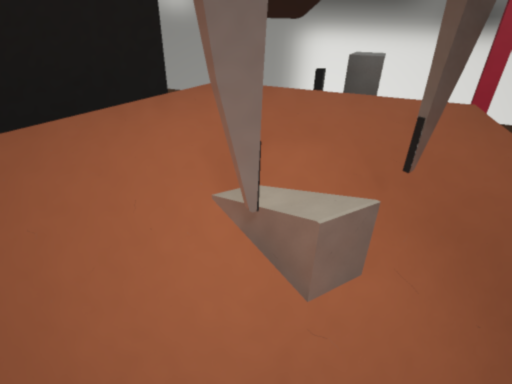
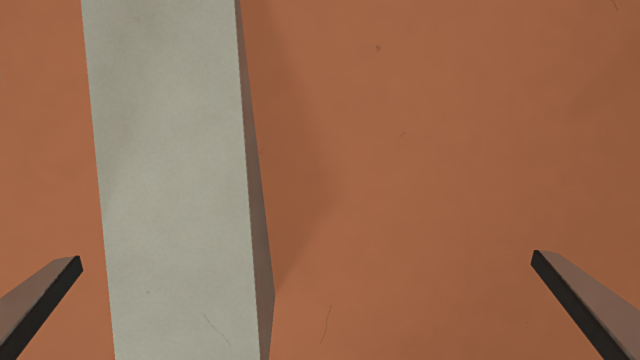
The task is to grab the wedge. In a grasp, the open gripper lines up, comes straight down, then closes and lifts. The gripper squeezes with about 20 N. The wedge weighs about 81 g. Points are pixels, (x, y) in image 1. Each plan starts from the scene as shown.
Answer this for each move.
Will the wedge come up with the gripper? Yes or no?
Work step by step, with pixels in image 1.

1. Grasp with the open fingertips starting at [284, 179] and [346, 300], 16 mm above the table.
Way in: clear.
The fingers overlap it by 27 mm from their tips.
They meet a corner or a slope.
That's too steep for friction to hold.
Answer: No

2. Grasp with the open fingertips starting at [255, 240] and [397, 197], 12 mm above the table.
Way in: clear.
The fingers overlap it by 20 mm from their tips.
Width at the pads: 35 mm
Once gripped, the pads press on it head-on.
Weight: about 81 g
Center of mass: [290, 222], 2 mm horizontally from the middle of where it's gripped
The pads can hold that.
Answer: Yes
